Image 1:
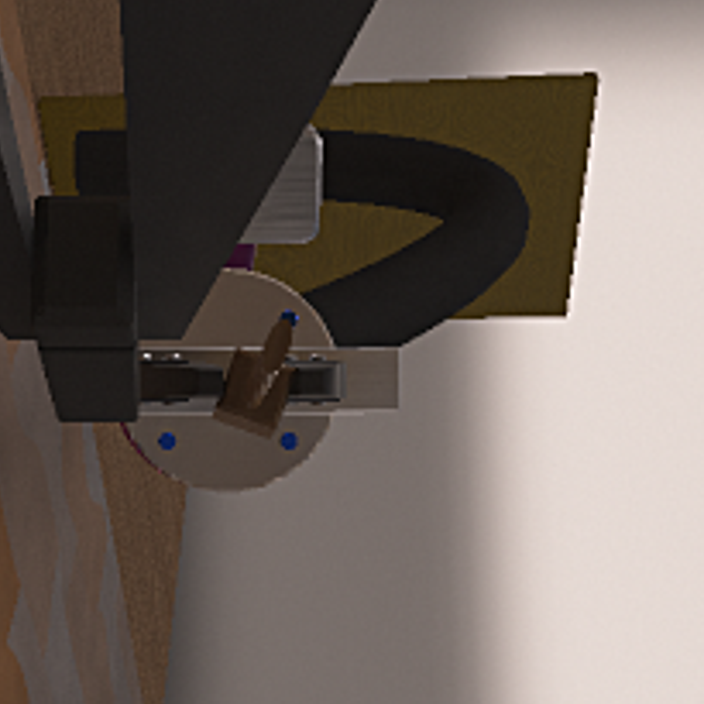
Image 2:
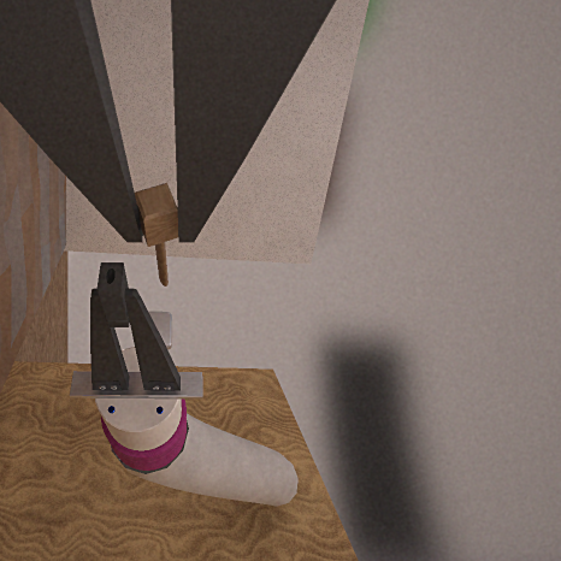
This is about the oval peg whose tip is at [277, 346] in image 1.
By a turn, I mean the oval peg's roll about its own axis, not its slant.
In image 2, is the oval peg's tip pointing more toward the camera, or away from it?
Away
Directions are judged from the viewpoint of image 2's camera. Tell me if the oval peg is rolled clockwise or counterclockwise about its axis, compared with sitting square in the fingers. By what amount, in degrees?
20° counterclockwise
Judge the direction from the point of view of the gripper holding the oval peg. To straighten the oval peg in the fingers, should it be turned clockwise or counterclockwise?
Clockwise
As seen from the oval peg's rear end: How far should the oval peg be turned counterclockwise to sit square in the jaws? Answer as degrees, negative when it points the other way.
-20
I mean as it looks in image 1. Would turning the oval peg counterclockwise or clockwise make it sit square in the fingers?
Counterclockwise
